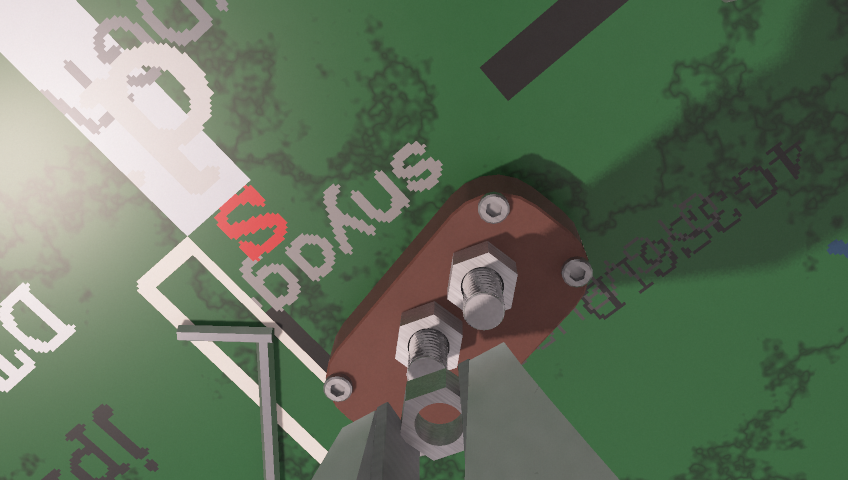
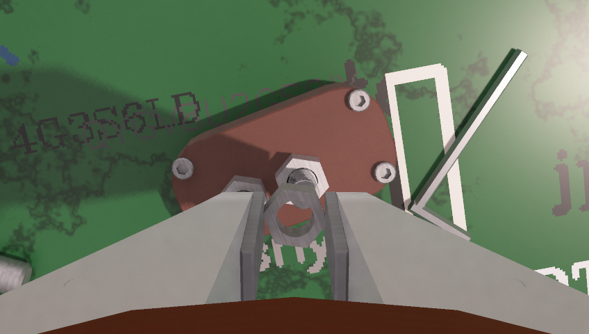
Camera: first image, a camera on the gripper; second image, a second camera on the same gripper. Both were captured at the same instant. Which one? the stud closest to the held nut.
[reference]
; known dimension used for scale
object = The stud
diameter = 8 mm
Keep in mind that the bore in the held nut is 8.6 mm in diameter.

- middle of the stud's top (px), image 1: (427,375)
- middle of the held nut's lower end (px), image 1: (439,403)
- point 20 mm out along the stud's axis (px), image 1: (423,433)
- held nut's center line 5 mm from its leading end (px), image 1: (439,418)
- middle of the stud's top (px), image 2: (304,194)
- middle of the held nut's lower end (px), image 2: (294,210)
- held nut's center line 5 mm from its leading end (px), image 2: (295,216)
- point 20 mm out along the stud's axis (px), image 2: (309,219)
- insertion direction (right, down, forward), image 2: [-0.04, -0.23, 0.97]
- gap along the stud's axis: 13 mm
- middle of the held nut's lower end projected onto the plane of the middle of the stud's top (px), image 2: (292,195)
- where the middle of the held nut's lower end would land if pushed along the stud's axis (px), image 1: (440,367)
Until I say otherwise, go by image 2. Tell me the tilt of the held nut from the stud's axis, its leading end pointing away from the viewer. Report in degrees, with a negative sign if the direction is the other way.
1
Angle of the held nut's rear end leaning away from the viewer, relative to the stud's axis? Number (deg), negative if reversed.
-1
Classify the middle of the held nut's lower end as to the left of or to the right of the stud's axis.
left
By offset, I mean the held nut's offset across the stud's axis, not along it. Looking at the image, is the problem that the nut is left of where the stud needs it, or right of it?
It's left of it.
